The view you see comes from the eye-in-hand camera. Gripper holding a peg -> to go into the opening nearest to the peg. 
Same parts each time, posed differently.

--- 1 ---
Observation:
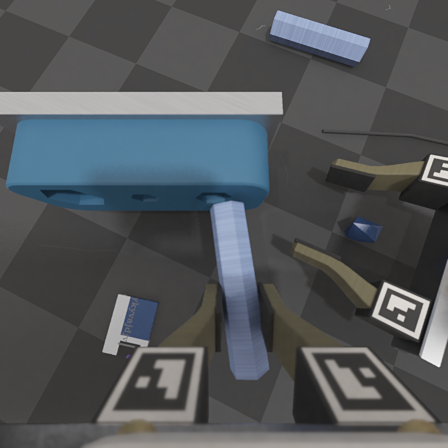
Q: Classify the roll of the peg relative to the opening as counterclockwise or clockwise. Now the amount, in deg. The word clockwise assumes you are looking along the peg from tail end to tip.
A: Counterclockwise, 15°
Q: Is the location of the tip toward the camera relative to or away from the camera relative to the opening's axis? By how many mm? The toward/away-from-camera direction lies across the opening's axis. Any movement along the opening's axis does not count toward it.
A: 0 mm
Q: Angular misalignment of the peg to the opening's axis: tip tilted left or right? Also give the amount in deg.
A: Left, 8°
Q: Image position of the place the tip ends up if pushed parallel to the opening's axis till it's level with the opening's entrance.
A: [226, 198]

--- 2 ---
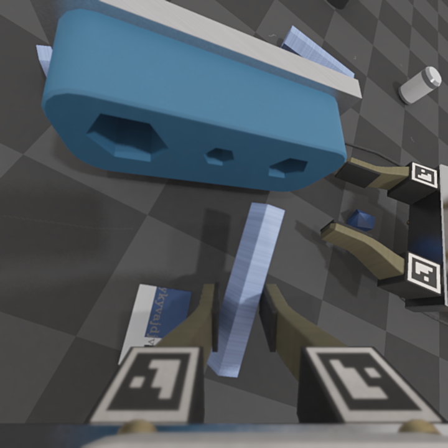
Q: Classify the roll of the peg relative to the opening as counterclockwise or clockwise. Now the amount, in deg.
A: Counterclockwise, 3°
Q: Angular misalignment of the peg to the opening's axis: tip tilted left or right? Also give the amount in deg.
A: Right, 20°
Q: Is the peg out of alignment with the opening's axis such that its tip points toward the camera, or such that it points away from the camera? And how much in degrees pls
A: Toward, 4°
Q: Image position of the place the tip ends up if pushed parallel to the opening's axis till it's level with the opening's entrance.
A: [265, 170]

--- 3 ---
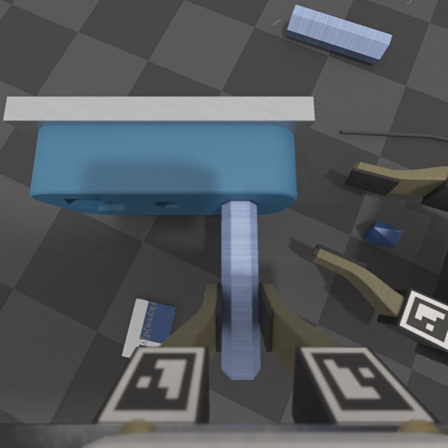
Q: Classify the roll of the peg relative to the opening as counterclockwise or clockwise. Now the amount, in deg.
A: 0°
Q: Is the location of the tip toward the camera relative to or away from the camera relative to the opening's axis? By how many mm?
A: 0 mm
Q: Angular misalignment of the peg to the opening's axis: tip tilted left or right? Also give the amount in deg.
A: 0°
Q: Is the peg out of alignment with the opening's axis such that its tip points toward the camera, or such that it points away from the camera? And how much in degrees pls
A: 0°
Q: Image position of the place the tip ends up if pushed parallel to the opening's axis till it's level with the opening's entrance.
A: [239, 204]

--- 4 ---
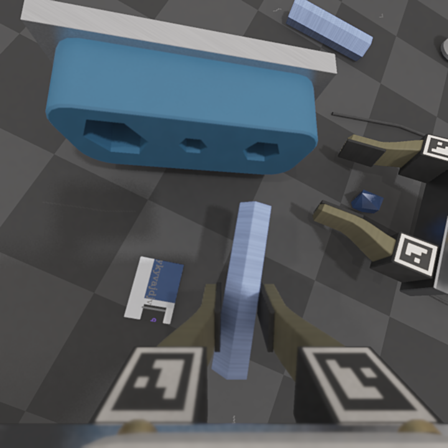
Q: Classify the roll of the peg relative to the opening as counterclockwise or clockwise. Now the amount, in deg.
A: Clockwise, 10°
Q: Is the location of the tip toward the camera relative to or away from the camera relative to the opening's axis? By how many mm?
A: Away, 1 mm
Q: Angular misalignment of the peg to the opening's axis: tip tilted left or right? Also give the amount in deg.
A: Right, 10°
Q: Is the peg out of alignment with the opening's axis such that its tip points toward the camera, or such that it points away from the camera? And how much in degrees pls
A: Away, 3°
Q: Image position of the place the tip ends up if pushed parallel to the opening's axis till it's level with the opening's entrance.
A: [254, 154]

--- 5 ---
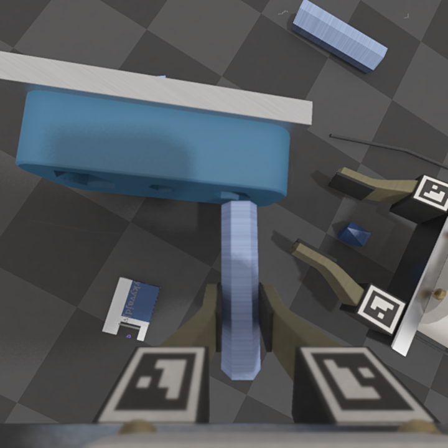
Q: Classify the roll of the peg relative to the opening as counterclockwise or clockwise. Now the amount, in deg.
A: Counterclockwise, 6°
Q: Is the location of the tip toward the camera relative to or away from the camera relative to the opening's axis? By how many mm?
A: Toward, 4 mm
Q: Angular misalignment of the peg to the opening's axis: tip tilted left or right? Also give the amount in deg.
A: Left, 5°
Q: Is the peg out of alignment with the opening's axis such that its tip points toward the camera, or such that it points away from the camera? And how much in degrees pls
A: Away, 3°
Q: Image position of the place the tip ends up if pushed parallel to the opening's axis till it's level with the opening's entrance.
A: [239, 194]

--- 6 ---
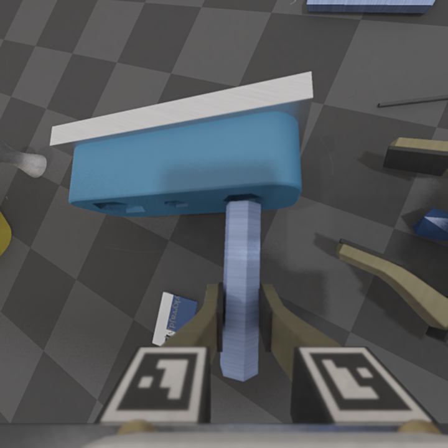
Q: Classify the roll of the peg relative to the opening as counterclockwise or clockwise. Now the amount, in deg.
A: Counterclockwise, 5°
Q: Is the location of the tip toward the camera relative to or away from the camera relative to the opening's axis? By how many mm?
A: Away, 2 mm
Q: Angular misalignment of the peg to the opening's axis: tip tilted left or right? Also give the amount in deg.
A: Right, 2°
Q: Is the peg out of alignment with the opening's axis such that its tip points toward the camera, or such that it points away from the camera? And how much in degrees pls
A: 0°
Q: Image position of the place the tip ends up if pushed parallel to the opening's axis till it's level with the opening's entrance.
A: [243, 200]
